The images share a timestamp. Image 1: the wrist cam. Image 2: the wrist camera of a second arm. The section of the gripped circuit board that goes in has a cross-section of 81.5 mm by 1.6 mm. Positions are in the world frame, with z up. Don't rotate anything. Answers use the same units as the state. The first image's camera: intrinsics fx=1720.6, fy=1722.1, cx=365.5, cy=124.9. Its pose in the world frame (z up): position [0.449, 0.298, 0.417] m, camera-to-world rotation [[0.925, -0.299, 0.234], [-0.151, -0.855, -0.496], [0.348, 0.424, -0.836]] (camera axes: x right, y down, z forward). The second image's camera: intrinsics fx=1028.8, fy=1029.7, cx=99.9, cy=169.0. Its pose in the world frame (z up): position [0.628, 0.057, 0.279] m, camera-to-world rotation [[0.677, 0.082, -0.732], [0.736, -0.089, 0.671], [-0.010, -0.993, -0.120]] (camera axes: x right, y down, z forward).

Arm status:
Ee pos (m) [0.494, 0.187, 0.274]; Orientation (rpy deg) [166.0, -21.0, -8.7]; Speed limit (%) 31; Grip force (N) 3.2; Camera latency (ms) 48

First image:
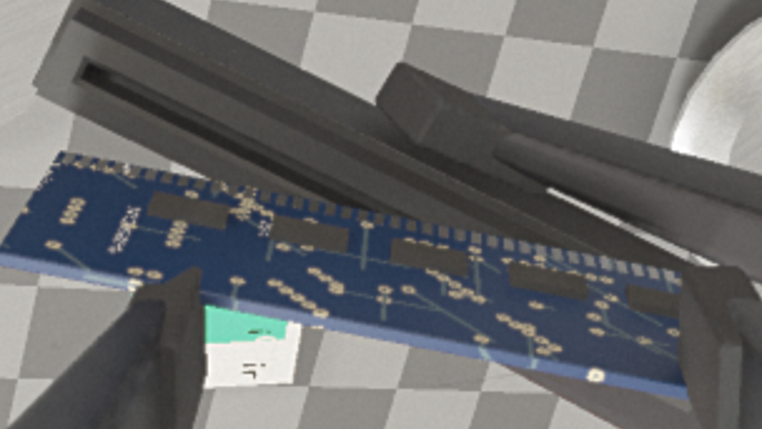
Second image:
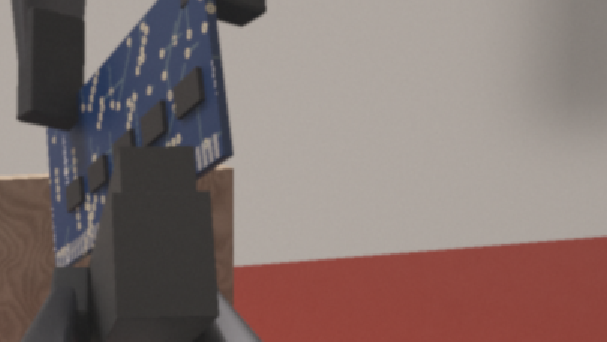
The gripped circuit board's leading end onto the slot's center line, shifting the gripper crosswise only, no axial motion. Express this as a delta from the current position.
[0.000, 0.000, 0.000]
